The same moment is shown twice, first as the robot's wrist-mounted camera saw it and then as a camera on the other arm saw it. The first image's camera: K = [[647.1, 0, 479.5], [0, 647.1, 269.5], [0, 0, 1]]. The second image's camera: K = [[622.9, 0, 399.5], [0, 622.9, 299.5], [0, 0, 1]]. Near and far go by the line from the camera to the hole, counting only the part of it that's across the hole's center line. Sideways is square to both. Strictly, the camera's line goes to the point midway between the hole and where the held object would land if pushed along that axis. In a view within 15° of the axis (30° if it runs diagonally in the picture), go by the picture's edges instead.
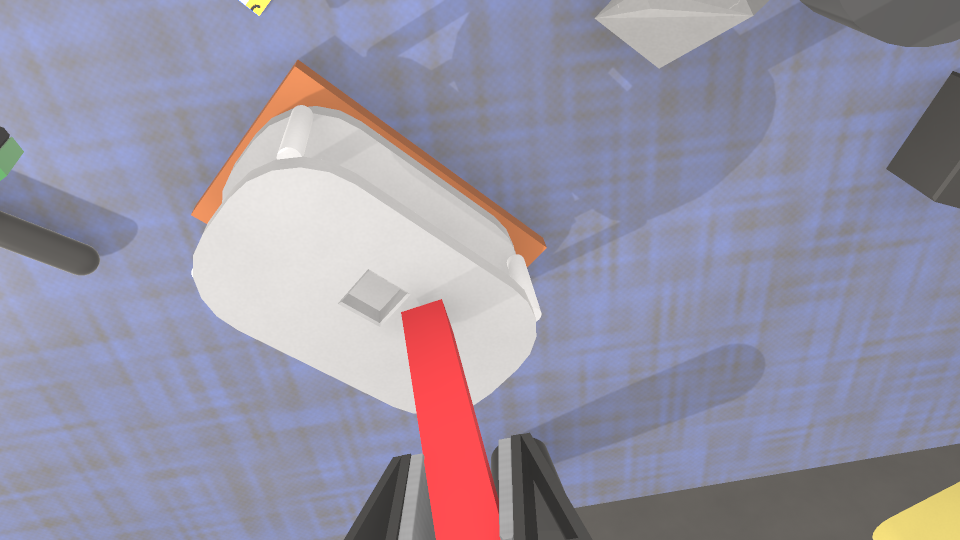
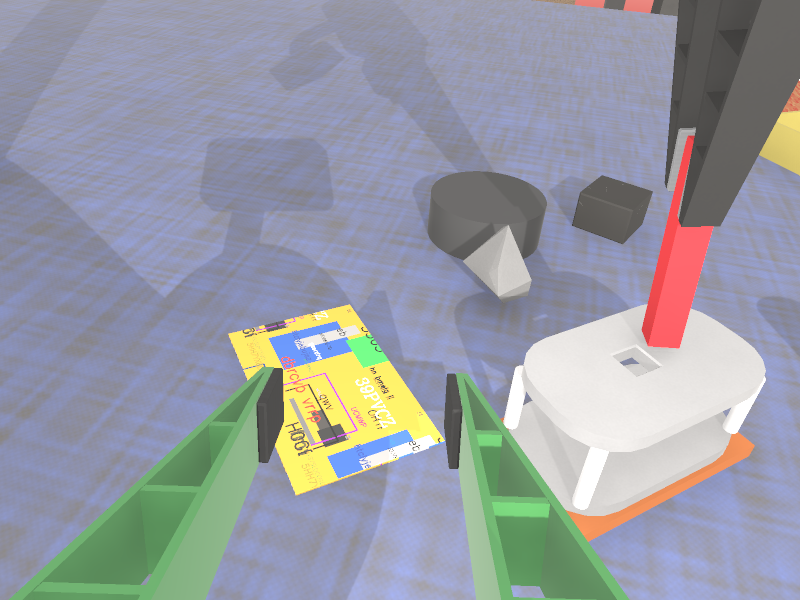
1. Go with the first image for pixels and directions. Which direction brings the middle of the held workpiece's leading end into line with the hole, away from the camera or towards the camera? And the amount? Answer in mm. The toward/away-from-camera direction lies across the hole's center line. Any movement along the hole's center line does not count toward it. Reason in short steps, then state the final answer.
The first image: tip at [427, 322], hole at [374, 299]
The second image: tip at [660, 338], hole at [636, 359]
Let g be the gap along the axis, d the offset away from the first image's camera, and s the offset to the right in the first image
s ≈ 11.9 mm
In the first image it looks 5.1 mm out along the axis: 0.59 g + 0.8 d - 0.05 s = 5.1
In the second image it looks 9.0 mm out along the axis: 0.8 g + 0.06 d + 0.6 s = 9.0
Solving: g = 1.9 mm, d = 5.7 mm
=> 5.7 mm towards

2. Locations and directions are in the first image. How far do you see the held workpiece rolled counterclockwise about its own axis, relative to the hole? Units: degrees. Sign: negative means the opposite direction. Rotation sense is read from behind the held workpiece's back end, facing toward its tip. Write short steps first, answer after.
Across its tip, its midline runs from [407, 328] to [447, 315]
Matched to the hole, that would run from [414, 337] to [440, 307]
So it's rolled about 35° clockwise
=> -35

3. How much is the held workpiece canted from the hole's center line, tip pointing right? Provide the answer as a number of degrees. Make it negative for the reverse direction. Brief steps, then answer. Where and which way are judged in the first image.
Tip at [427, 322]
50 mm back along its center line: [463, 489]
If it were straight, that would be at [443, 509]
The difference has a component of 19.9 px right
At about 6.05 px/mm, that's 19.9 / 6.05 = 3.3 mm
Its back end leans asin(3.3 / 50) = 4° that way, so its tip points left
=> -4

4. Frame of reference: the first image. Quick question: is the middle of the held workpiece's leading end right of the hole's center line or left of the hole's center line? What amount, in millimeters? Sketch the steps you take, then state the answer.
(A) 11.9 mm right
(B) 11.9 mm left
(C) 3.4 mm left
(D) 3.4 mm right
Tip at [427, 322], hole at [374, 299]
Gap along the axis ≈ 2.0 mm
Pushed straight in, it lands at [427, 317]
Its miss has a component of 52.2 px right
Scale that way ≈ 4.4 px/mm
Offset = 52.2 / 4.4 = 11.9 mm
=> A

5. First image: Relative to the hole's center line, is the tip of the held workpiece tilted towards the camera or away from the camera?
Away

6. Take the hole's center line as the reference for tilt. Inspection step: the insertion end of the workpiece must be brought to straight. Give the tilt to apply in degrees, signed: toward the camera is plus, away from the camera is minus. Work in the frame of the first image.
5°

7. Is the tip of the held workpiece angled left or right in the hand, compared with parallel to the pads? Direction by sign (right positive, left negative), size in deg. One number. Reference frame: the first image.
-11

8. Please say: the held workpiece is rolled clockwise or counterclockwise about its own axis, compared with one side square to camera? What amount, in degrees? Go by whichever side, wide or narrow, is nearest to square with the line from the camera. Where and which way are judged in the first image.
7° counterclockwise
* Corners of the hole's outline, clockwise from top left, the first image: [368, 271], [407, 294], [379, 324], [341, 303]
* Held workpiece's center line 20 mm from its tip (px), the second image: [673, 285]
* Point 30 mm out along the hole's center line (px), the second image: [665, 281]
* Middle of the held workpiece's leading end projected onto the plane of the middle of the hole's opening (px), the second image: [658, 343]

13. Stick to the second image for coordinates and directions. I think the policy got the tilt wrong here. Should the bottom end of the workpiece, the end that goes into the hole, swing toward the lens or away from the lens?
away

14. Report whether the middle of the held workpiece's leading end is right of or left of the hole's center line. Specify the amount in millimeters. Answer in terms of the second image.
4.3 mm right

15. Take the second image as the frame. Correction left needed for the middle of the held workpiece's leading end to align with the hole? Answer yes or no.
Yes

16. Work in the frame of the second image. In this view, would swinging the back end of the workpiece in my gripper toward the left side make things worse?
Yes

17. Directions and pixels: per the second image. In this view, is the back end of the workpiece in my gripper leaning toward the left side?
Yes

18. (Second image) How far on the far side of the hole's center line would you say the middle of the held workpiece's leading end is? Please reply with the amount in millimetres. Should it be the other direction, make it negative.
+12.5
